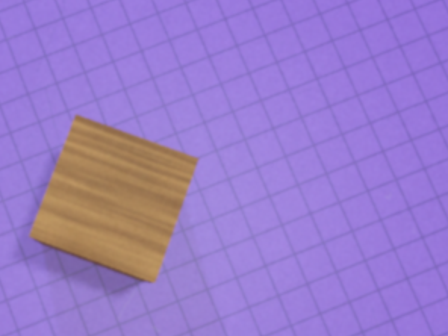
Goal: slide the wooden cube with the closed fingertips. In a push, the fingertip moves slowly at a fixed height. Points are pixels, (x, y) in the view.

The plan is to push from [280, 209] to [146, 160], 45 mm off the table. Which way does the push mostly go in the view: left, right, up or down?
left

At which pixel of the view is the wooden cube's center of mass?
[112, 205]

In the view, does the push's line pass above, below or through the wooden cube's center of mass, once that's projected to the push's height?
Above it

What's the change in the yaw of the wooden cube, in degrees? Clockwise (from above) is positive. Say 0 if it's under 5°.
-33
